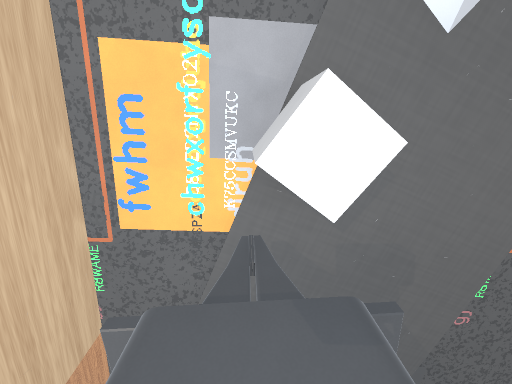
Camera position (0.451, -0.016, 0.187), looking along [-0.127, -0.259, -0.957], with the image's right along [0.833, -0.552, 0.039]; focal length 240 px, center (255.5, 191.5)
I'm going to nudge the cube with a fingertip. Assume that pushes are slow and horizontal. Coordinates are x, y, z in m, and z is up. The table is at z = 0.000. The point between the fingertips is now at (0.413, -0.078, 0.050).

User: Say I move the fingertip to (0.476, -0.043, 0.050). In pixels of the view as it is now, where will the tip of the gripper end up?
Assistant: (309, 137)

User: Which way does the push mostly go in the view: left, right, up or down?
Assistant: up

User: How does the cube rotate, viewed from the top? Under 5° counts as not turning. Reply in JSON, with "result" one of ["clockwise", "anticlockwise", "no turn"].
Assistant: {"result": "clockwise"}

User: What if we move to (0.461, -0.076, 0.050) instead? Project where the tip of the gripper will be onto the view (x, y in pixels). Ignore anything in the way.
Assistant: (315, 198)

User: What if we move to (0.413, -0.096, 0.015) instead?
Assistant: (263, 236)
